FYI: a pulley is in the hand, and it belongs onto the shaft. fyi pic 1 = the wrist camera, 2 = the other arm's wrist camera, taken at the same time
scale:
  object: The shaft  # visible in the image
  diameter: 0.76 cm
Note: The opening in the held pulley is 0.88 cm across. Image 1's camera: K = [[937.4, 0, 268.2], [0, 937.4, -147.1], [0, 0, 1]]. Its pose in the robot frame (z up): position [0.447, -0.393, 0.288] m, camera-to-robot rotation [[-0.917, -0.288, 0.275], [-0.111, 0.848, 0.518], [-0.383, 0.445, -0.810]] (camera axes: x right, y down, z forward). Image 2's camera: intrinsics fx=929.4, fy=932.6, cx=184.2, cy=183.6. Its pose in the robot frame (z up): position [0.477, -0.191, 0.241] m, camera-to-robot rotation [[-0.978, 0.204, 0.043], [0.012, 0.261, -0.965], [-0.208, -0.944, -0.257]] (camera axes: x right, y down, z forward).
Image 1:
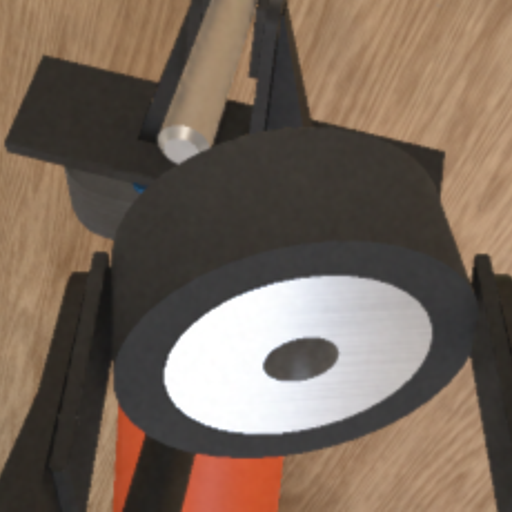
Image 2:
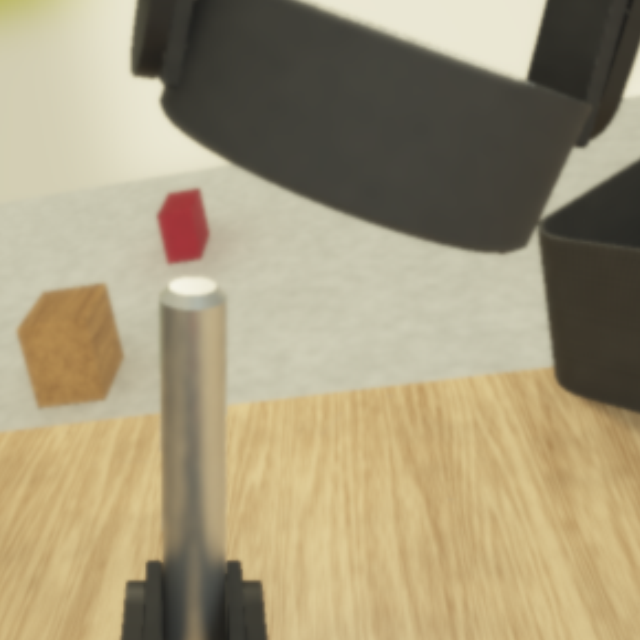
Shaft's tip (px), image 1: (181, 151)
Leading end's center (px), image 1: (278, 238)
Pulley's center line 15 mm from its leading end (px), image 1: (299, 353)
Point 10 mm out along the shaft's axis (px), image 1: (161, 209)
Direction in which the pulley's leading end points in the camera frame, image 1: [-0.15, -0.52, 0.84]
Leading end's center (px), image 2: (337, 170)
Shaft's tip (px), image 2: (192, 285)
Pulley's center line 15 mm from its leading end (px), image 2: (390, 40)
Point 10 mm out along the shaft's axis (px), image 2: (192, 198)
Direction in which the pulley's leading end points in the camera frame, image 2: [-0.33, 0.91, 0.24]
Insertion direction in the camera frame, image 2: [0.01, 0.97, 0.26]
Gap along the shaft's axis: 12.2 mm
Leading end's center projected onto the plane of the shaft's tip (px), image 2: (333, 275)
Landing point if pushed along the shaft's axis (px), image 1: (294, 164)

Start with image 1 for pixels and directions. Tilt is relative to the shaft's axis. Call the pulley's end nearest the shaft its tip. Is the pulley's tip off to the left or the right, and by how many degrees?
The left, 20°

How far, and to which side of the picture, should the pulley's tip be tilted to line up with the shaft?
20° to the right

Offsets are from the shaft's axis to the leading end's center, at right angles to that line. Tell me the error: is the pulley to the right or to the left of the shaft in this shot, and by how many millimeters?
To the right, 15.7 millimeters

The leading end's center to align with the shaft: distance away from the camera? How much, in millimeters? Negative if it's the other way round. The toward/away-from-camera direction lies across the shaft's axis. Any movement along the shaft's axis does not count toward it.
4.2

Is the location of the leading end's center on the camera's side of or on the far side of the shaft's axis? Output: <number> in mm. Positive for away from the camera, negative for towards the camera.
-4.2
